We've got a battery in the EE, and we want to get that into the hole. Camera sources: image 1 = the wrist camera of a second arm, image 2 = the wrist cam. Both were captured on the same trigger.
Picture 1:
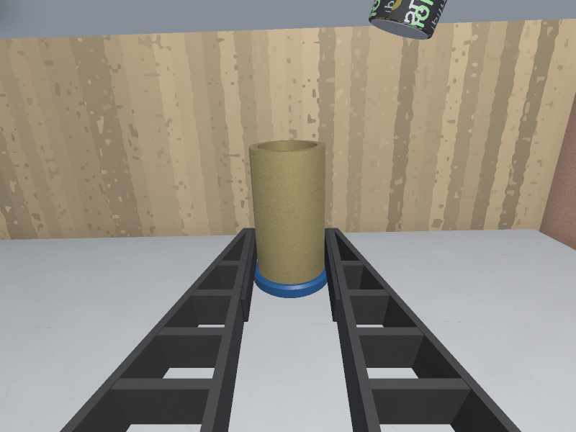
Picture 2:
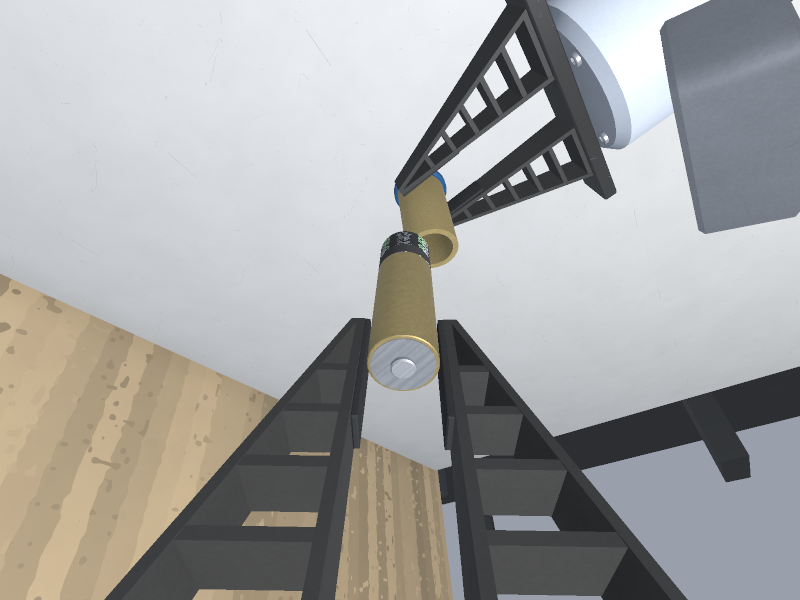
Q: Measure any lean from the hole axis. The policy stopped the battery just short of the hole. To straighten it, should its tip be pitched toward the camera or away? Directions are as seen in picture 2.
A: Its tip should be pitched toward the camera.

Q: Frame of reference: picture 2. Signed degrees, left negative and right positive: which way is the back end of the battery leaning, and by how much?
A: -3°

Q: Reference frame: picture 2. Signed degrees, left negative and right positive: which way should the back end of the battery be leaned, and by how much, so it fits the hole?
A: +3°

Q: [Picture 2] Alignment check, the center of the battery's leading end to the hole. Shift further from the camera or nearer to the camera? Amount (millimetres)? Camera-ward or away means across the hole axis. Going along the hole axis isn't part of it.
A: Further, 24.0 mm

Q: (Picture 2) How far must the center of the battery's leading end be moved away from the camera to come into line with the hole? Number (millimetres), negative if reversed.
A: +24.0
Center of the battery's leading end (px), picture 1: (398, 30)
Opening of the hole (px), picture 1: (287, 145)
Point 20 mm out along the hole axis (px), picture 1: (284, 59)
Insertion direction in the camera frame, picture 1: [0.03, 0.93, 0.36]
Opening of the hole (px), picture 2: (432, 249)
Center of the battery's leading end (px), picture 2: (405, 253)
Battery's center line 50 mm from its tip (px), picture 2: (403, 365)
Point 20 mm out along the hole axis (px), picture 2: (440, 288)
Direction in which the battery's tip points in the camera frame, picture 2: [0.01, -0.52, 0.85]
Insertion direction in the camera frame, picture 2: [-0.10, -0.75, 0.66]
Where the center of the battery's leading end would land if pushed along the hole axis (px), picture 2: (397, 202)
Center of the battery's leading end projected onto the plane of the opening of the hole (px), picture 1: (389, 143)
